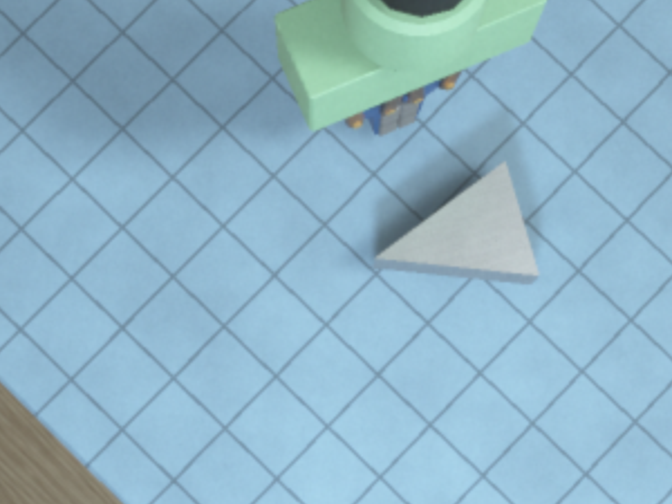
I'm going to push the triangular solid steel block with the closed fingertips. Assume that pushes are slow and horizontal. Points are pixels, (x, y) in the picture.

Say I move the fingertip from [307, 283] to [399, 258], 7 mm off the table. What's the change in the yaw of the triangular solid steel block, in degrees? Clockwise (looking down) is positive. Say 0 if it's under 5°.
0
